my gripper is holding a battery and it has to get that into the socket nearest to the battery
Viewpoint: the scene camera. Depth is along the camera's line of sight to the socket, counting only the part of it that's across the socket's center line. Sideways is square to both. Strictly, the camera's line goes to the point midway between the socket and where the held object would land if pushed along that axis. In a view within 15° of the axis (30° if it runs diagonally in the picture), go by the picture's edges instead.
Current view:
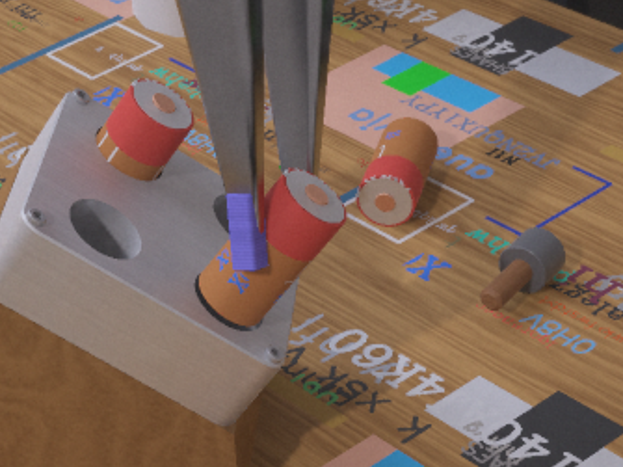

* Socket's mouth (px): [229, 300]
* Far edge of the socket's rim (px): [242, 283]
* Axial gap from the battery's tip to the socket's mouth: 1 mm
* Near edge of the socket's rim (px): [215, 318]
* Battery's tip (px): [229, 298]
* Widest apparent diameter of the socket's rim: 80 px
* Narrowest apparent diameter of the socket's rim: 44 px
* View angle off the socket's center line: 57°
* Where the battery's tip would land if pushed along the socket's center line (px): [228, 299]
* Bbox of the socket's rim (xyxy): [194, 270, 263, 331]
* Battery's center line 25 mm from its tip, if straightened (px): [269, 248]
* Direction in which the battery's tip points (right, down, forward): [-0.54, 0.61, 0.58]
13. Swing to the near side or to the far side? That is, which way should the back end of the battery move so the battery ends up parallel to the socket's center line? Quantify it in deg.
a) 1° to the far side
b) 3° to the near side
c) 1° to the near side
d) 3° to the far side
b
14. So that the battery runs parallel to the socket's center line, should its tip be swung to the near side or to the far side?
Far side
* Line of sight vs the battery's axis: 60°
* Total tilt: 3°
